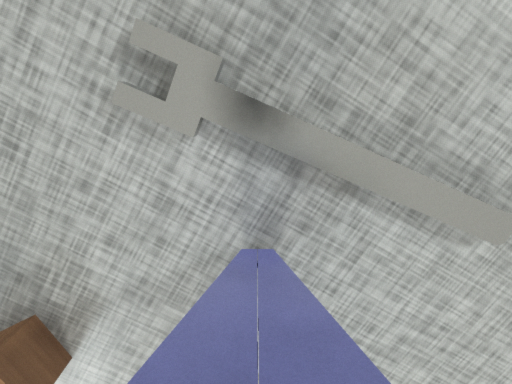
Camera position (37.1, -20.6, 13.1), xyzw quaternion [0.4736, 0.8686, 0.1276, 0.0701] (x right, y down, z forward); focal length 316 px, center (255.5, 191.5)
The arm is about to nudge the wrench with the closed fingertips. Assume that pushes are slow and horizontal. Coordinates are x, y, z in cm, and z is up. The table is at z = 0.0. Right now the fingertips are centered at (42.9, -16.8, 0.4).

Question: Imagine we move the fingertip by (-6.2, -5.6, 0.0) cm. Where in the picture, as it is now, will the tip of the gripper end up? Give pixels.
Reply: (221, 59)

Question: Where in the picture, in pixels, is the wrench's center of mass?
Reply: (312, 144)

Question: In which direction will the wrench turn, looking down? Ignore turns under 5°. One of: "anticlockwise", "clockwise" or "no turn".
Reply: clockwise

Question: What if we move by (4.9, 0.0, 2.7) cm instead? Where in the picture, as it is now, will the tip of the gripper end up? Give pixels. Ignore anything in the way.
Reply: (191, 383)
